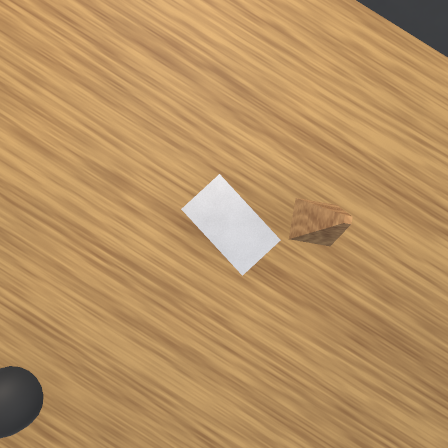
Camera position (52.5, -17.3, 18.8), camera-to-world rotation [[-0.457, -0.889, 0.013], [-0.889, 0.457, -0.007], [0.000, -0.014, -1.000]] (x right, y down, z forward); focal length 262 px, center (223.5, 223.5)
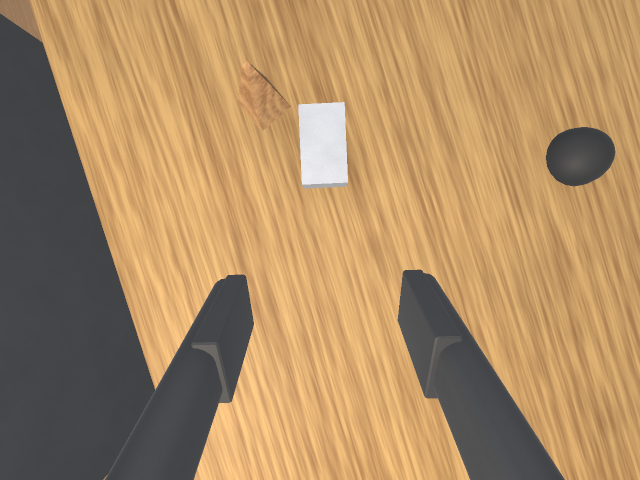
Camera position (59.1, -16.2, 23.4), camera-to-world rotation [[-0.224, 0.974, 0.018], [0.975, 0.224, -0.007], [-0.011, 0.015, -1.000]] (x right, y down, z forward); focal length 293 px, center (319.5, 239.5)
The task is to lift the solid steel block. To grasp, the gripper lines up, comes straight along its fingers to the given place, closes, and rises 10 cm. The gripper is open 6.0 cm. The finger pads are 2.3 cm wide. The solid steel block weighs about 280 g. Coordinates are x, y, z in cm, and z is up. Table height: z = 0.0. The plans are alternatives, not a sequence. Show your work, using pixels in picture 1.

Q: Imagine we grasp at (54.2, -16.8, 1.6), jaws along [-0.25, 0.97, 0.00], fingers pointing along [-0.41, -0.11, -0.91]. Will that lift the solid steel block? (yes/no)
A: Open fingertips: (172, 238) and (240, 177)
Their height above the table: 1.6 cm
Way in: clear.
The fingers overlap it by 0.6 cm from their tips.
Width at the pads: 3.4 cm
Once gripped, the pads press on it about 5° from head-on.
Weight: about 280 g
Center of mass: (230, 224)
The pads can hold that.
Answer: yes

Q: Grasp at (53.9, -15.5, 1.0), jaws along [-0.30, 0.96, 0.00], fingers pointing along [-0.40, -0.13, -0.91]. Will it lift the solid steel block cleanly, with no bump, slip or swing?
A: Open fingertips: (160, 252) and (223, 190)
Their height above the table: 1.0 cm
Way in: a finger hits the solid steel block at (214, 179).
Answer: No

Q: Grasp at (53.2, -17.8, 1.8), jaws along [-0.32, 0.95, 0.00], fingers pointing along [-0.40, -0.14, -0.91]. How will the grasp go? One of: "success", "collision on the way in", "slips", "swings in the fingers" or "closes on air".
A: Open fingertips: (194, 248) and (258, 182)
Their height above the table: 1.8 cm
Way in: clear.
The fingers overlap it by 0.5 cm from their tips.
Width at the pads: 3.4 cm
Once gripped, the pads press on it about 5° from head-on.
Weight: about 280 g
Center of mass: (230, 224)
The pads can hold that.
Answer: success

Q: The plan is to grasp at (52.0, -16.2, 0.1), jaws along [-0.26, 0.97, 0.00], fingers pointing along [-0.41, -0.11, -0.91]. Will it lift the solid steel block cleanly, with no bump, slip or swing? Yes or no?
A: Open fingertips: (182, 269) and (245, 212)
Their height above the table: 0.1 cm
Way in: a finger hits the solid steel block at (227, 185).
Answer: No
